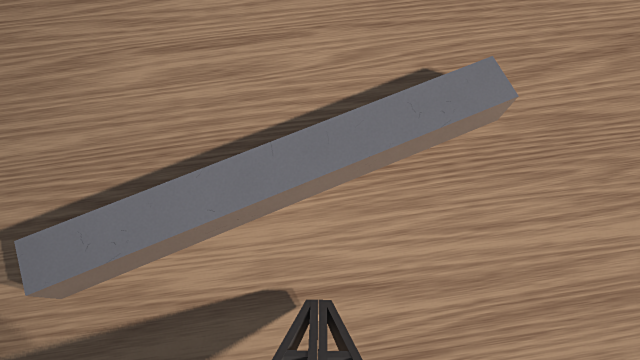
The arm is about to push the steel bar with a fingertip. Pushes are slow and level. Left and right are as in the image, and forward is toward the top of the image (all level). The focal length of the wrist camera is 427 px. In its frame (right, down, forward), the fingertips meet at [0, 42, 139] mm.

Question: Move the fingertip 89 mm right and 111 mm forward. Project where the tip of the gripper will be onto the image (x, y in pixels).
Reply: [535, 24]

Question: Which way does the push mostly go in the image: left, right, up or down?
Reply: up

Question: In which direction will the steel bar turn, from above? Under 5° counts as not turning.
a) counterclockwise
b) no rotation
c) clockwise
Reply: a
